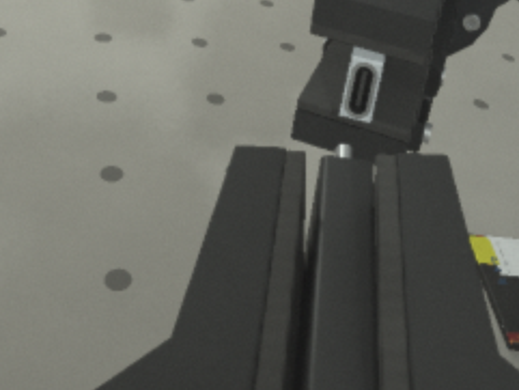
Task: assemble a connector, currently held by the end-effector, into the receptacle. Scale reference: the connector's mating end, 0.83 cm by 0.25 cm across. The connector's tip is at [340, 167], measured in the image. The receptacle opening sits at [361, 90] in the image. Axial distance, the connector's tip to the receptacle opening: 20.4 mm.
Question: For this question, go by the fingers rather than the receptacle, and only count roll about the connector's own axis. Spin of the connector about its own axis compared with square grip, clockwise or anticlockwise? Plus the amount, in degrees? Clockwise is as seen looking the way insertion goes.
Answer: 7° clockwise
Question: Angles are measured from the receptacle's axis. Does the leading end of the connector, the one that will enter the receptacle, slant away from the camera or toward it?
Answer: toward
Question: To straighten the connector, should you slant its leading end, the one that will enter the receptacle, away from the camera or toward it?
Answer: away
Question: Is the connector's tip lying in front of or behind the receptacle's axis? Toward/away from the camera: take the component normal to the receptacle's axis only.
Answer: Behind
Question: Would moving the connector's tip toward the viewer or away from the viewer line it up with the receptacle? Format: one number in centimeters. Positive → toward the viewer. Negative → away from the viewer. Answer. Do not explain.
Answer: 0.2
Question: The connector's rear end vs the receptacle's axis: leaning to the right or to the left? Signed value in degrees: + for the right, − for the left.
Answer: 7
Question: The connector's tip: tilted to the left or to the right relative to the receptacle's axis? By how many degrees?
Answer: 7° left
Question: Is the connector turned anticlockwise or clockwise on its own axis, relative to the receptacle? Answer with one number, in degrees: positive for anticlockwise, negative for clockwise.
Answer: 2
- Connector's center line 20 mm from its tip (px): [336, 278]
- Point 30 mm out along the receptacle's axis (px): [339, 192]
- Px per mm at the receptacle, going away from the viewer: 5.4
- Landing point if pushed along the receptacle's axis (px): [355, 102]
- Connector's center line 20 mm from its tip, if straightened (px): [320, 259]
